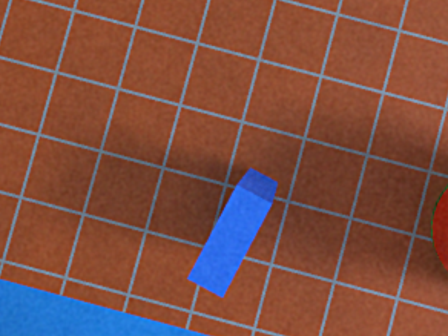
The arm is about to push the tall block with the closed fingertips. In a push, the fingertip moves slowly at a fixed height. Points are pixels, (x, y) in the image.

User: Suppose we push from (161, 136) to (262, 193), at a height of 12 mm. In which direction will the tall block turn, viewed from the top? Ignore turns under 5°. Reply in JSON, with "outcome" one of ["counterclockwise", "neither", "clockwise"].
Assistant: {"outcome": "clockwise"}
